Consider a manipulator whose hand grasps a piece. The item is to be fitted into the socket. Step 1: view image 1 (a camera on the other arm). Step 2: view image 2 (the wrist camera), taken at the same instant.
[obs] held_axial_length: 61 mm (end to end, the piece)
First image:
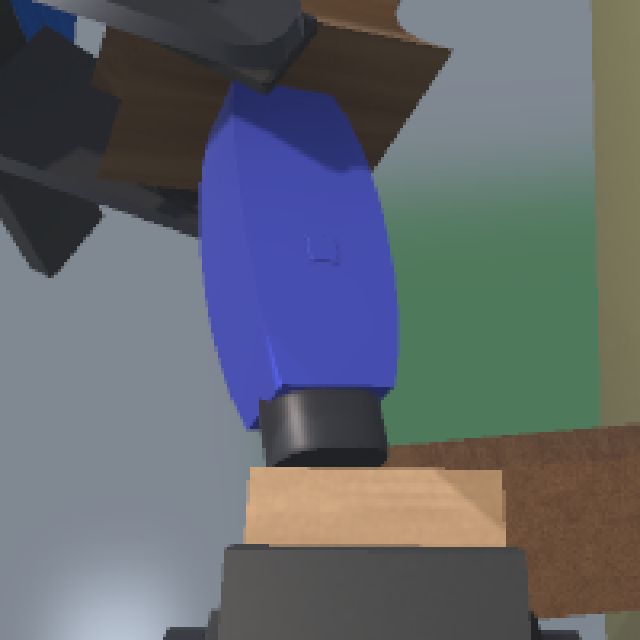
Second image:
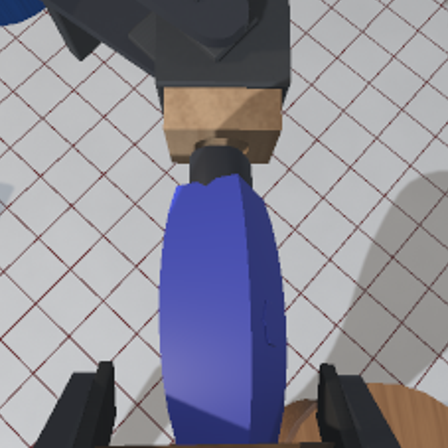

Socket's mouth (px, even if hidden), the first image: [374, 499]
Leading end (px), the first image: [329, 465]
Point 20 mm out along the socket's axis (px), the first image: [376, 320]
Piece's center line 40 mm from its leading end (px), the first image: [275, 153]
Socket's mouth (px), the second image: [221, 148]
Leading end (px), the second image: [220, 160]
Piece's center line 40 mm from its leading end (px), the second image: [227, 402]
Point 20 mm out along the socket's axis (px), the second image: [221, 257]
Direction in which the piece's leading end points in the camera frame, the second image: [-0.01, -0.92, 0.39]
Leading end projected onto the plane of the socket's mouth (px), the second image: [220, 141]
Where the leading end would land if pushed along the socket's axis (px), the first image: [328, 498]
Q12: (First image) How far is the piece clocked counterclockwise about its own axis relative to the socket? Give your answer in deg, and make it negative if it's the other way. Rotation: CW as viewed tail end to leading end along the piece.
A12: 24.1
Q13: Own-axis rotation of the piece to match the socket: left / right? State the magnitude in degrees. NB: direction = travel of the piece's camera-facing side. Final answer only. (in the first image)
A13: Left, 24.1°
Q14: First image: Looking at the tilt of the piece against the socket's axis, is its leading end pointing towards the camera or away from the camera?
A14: Towards
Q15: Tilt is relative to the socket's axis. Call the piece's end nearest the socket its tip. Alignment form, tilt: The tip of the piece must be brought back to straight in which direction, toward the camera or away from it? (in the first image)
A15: The tip must be brought back 1.7° away from the camera.
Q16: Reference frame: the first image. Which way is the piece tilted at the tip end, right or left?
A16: Right
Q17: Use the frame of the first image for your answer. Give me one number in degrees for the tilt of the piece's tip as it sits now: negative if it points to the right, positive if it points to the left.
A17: -11.1°
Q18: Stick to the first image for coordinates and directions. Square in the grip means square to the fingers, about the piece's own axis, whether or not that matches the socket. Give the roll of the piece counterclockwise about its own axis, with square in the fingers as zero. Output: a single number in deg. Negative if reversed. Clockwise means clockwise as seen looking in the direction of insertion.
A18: 24.2
